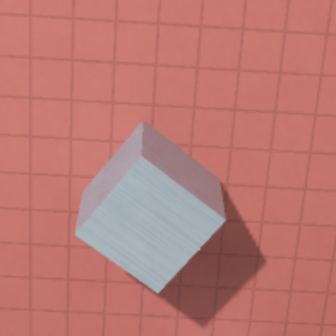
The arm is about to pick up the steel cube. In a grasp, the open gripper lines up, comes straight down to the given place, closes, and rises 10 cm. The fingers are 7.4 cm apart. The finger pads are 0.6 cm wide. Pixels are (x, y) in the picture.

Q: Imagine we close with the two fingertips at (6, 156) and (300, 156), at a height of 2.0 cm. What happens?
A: It slips out as the fingers close.
